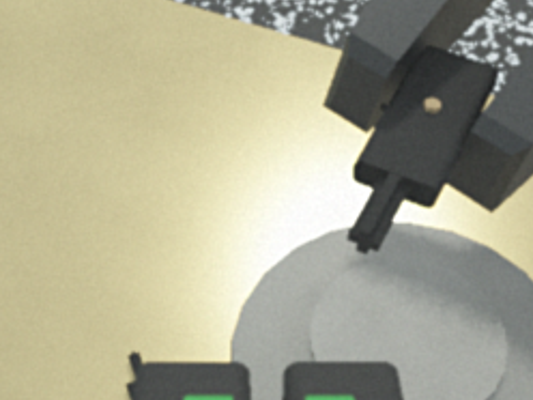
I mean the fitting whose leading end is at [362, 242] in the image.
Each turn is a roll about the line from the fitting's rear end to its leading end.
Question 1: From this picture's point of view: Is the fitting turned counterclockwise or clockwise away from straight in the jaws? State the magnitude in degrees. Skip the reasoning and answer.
10 degrees counterclockwise
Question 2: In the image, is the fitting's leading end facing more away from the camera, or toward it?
toward
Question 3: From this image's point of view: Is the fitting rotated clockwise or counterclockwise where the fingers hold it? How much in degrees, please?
10 degrees counterclockwise
